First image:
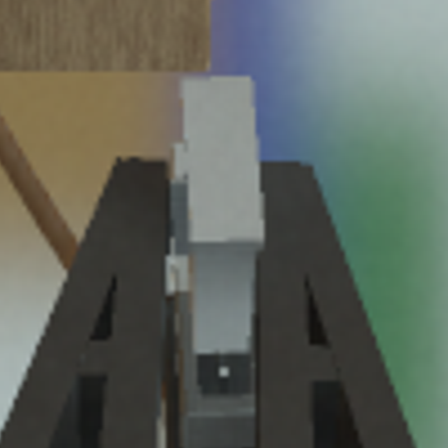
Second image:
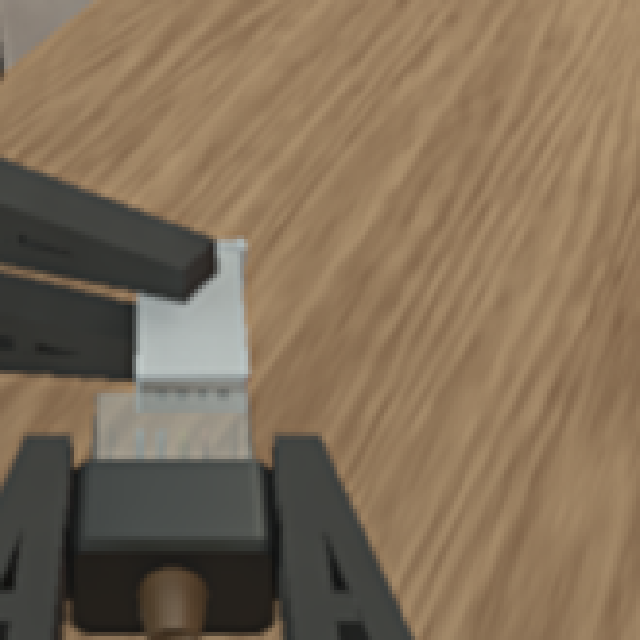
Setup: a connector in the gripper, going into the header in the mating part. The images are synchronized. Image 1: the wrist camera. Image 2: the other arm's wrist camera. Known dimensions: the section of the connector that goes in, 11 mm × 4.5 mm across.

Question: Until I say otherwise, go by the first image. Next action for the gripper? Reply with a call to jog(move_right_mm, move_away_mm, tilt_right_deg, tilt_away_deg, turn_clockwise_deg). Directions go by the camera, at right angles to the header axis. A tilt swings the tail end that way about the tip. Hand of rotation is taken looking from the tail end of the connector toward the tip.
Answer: jog(0.6, -1.9, 0, 0, 0)
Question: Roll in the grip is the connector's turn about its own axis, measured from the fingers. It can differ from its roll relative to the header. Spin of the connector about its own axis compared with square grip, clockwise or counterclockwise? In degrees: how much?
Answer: counterclockwise, 5°
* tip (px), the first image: (216, 290)
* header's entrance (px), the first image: (222, 333)
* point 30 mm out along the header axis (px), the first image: (228, 197)
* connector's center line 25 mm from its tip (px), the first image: (221, 170)
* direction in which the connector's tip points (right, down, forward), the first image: [0.00, 0.42, 0.91]
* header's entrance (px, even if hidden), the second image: (172, 424)
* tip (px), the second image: (192, 395)
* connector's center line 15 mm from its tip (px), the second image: (190, 316)
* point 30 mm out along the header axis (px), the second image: (172, 268)
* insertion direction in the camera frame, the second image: [0.00, 0.58, -0.82]
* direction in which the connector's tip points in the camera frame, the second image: [0.00, 0.58, -0.82]
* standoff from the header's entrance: 5.4 mm
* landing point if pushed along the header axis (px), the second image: (193, 427)
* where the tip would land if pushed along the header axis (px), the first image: (216, 312)
